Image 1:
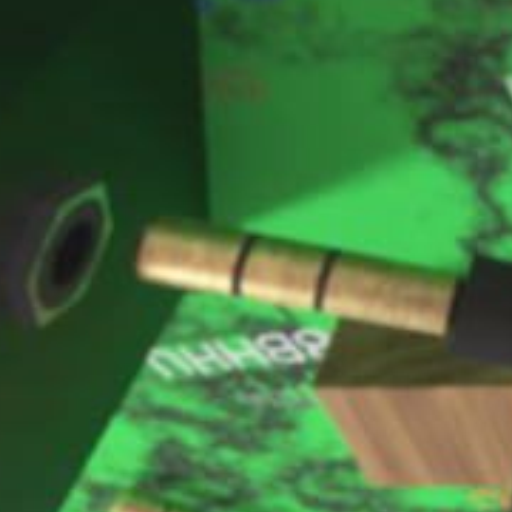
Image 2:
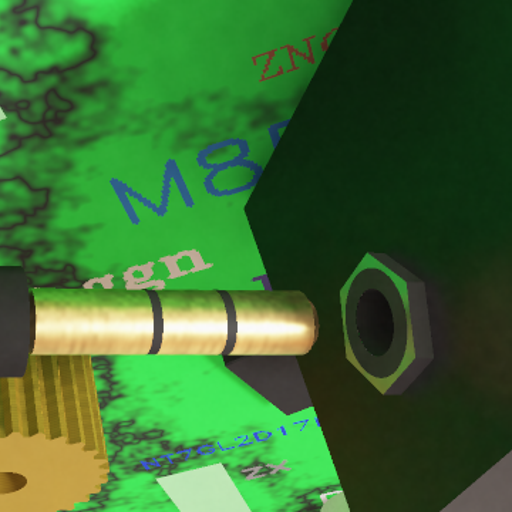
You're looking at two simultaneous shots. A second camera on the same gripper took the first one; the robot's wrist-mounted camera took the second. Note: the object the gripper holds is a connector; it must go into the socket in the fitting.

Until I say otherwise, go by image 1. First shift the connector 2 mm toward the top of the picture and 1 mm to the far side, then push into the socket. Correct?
Not yet. That move goes the wrong way. Move the connector 2 mm toward the bottom of the picture and 1 mm to the far side. Then guide it straight in.
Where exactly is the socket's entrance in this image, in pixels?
(72, 253)
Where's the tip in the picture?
(145, 244)
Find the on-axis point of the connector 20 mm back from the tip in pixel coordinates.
(360, 285)
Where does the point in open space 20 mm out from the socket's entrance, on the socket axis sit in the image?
(292, 296)
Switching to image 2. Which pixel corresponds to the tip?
(308, 322)
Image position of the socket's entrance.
(374, 322)
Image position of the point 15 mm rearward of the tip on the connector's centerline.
(167, 321)
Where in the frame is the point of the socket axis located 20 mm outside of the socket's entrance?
(186, 317)
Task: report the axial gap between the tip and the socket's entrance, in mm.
6 mm
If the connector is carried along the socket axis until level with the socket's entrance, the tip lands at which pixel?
(362, 323)
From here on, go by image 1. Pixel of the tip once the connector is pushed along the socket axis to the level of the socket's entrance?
(76, 230)
